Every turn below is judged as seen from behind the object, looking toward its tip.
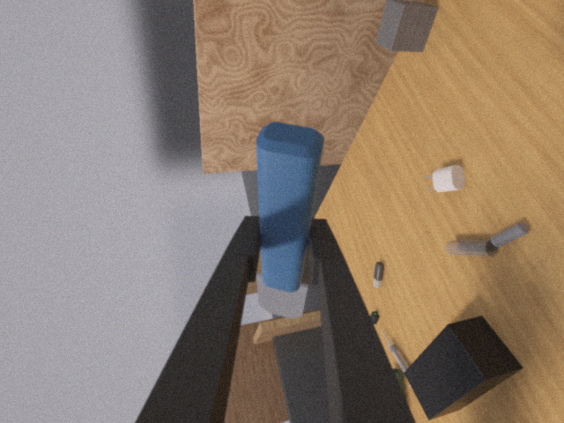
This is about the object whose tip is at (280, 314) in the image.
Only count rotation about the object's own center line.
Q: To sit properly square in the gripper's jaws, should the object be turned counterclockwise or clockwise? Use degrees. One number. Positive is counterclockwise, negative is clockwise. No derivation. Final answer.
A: 12
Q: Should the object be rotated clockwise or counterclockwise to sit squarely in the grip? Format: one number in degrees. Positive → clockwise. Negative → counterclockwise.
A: -12
